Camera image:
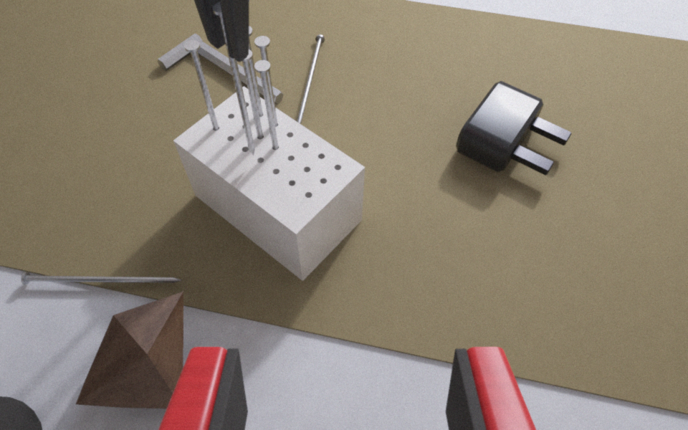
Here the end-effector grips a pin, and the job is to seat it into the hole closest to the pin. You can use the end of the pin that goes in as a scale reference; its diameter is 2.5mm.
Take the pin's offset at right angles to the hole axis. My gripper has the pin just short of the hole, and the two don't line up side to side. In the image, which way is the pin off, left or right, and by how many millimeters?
Left, 2.5 mm

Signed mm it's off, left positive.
2.5 mm

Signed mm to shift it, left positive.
-2.5 mm

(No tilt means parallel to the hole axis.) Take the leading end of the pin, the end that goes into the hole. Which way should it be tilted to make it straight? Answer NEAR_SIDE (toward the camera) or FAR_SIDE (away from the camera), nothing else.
FAR_SIDE

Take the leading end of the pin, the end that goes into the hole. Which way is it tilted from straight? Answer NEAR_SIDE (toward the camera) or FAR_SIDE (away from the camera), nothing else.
NEAR_SIDE
